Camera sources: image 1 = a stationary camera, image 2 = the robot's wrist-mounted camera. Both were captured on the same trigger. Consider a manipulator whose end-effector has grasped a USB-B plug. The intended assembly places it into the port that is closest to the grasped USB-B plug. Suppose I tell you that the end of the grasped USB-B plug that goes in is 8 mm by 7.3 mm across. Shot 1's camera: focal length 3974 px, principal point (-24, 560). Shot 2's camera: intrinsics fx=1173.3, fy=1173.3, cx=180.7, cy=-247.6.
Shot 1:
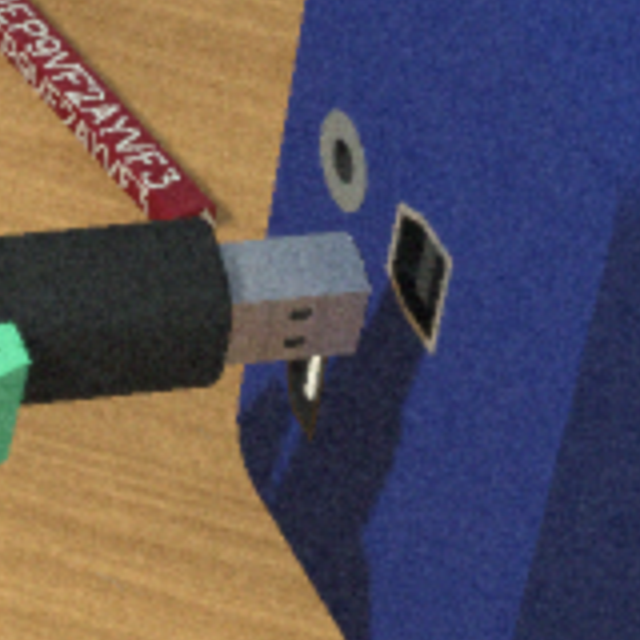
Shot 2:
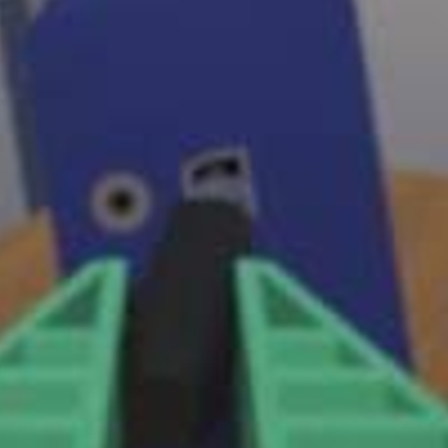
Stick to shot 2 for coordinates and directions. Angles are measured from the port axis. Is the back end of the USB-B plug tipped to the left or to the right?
left
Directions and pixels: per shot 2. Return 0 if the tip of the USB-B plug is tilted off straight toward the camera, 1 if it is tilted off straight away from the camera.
0
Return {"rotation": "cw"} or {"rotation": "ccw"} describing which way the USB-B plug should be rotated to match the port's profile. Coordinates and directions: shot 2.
{"rotation": "ccw"}
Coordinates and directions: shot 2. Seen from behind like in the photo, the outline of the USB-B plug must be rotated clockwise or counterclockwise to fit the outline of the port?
counterclockwise
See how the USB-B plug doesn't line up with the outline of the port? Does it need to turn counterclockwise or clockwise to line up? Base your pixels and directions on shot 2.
counterclockwise
